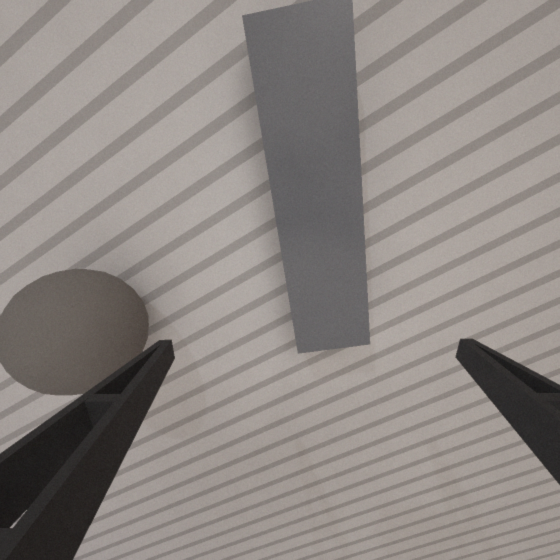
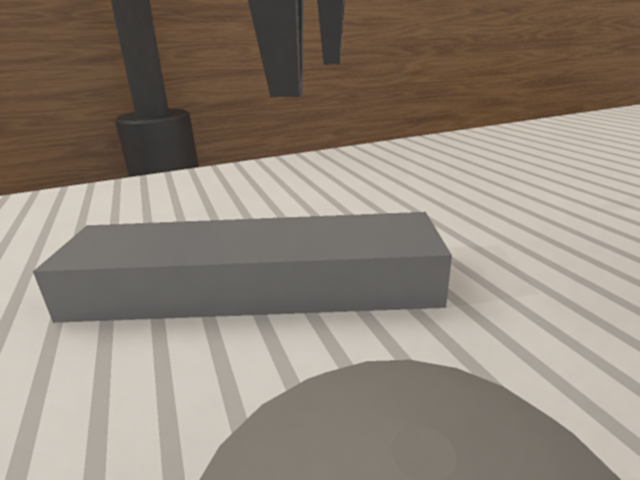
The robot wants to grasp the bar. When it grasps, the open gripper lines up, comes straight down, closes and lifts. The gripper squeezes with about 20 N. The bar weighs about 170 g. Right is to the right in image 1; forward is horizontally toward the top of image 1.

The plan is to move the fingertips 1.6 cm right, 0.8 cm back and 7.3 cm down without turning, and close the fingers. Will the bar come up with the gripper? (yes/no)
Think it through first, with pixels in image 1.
Open fingertips: (248, 286) and (409, 285)
Their height above the table: 2.0 cm
Way in: clear.
The fingers overlap it by 0.5 cm from their tips.
Width at the pads: 4.5 cm
Once gripped, the pads press on it about 10° from head-on.
Weight: about 170 g
Center of mass: (316, 209), 4.3 cm horizontally from the middle of where it's gripped
The pads can hold that.
Answer: yes

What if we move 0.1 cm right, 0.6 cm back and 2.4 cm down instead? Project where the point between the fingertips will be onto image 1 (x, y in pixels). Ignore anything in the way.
(310, 326)

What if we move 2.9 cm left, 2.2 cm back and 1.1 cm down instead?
(234, 377)
